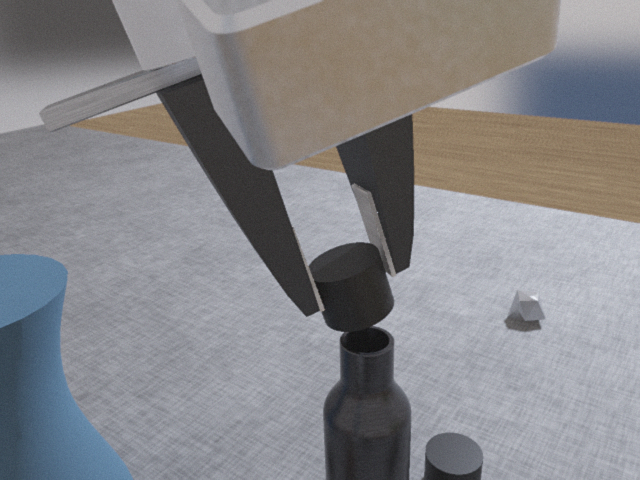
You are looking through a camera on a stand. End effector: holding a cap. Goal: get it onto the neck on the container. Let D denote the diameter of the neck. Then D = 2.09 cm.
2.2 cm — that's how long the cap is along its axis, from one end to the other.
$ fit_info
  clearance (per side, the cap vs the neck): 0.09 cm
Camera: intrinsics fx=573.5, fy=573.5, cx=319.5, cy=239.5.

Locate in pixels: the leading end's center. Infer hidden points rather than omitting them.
[359, 310]

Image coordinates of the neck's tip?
[366, 339]

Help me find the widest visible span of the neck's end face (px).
53

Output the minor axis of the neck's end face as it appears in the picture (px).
30

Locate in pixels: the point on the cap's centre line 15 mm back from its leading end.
[347, 276]

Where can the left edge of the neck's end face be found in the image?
[340, 339]

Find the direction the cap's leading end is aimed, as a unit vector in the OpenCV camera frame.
[0.31, 0.86, 0.40]

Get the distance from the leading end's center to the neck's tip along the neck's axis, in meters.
0.0109

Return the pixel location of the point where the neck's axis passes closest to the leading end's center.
[366, 314]

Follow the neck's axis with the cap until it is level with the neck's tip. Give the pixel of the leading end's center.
[359, 334]

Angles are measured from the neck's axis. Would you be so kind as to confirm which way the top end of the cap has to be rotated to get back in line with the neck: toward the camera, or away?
Away

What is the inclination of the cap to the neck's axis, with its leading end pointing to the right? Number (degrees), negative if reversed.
16

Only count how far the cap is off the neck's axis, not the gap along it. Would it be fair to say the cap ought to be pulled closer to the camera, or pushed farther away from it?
pulled

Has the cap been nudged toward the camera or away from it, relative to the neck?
Away from it

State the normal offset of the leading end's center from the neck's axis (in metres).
0.0043
